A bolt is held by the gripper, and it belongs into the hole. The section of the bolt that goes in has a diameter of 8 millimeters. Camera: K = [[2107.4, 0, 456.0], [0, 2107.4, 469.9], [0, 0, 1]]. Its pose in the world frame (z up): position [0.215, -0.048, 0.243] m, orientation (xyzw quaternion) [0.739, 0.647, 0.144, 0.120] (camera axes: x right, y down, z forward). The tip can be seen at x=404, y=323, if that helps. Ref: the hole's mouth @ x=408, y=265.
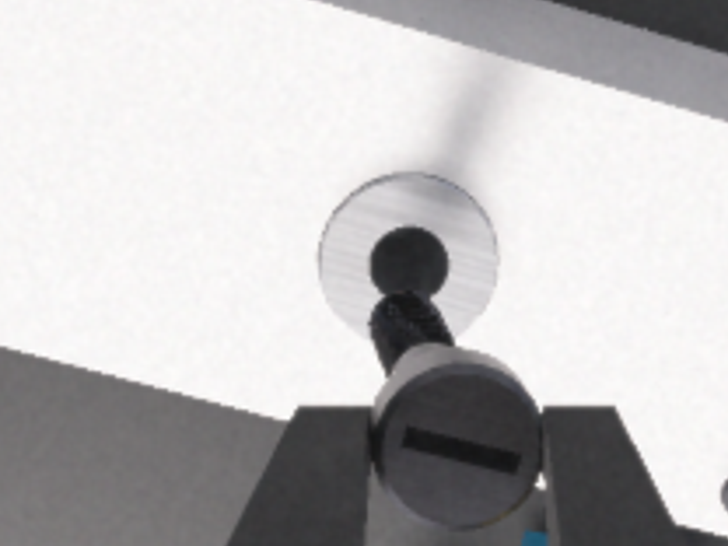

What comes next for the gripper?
Tilt the bolt's rear end 4° to the left and 3° further from the camera, pivoting on its tip. Move the bolt 1.3 mm to the right and 3.7 mm nearer to the camera. Then push it straight in.

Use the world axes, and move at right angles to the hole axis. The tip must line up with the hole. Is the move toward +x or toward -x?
-x

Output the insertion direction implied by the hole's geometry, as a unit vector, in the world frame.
[0.00, 0.00, -1.00]

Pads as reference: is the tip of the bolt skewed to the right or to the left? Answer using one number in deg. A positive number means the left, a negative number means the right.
7

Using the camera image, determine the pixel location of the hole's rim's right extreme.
x=449, y=260

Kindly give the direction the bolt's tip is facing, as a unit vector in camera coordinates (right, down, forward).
[-0.13, -0.30, 0.95]

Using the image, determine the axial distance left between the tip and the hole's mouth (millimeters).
9.1

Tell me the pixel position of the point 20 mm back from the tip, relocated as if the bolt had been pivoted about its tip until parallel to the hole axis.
x=411, y=385

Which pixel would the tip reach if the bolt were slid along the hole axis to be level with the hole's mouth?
x=401, y=299

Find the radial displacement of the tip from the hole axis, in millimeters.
3.9
